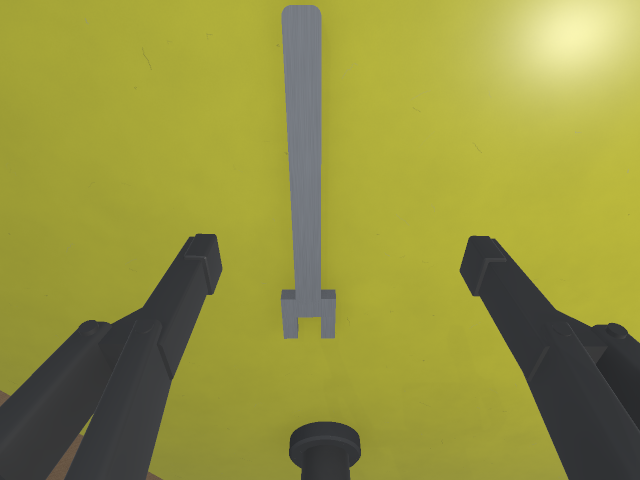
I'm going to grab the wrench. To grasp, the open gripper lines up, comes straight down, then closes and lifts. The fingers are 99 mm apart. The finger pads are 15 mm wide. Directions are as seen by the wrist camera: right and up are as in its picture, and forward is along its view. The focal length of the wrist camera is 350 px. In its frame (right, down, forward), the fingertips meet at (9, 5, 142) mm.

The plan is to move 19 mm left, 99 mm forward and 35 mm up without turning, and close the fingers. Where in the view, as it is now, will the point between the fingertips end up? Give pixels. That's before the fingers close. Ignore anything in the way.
(305, 196)

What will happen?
The fingers miss it, and close on air.
